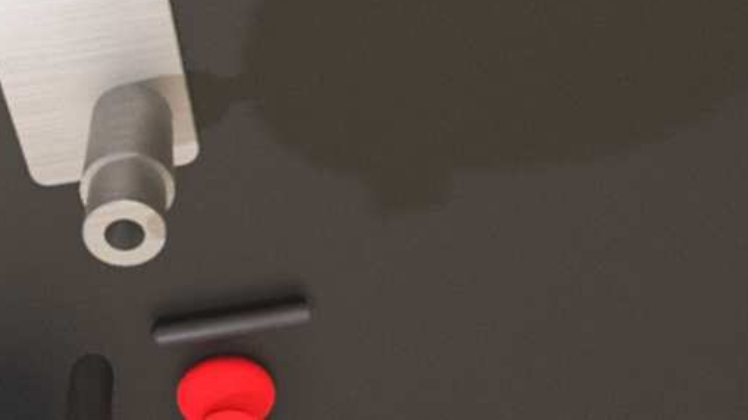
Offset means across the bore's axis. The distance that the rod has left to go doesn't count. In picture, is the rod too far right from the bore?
No

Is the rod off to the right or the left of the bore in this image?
The left

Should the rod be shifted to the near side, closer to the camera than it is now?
Yes
